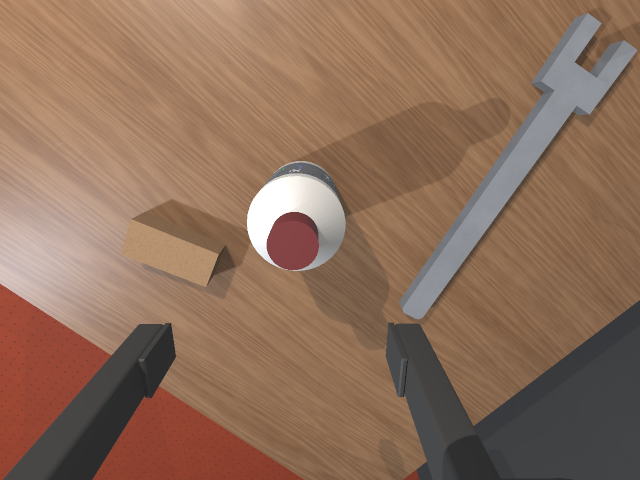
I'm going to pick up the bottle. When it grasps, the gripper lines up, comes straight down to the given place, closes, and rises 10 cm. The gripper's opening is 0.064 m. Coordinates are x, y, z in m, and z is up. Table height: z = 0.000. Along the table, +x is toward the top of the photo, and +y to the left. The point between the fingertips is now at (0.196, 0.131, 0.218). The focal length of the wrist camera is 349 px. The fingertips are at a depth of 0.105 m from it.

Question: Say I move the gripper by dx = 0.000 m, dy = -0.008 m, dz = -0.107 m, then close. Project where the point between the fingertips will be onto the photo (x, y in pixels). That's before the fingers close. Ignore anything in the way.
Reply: (311, 234)

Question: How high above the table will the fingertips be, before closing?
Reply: 0.111 m

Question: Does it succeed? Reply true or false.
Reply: true

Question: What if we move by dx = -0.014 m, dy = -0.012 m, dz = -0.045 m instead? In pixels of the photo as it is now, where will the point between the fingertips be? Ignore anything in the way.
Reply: (319, 306)

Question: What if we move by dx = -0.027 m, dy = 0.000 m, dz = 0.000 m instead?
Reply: (283, 409)
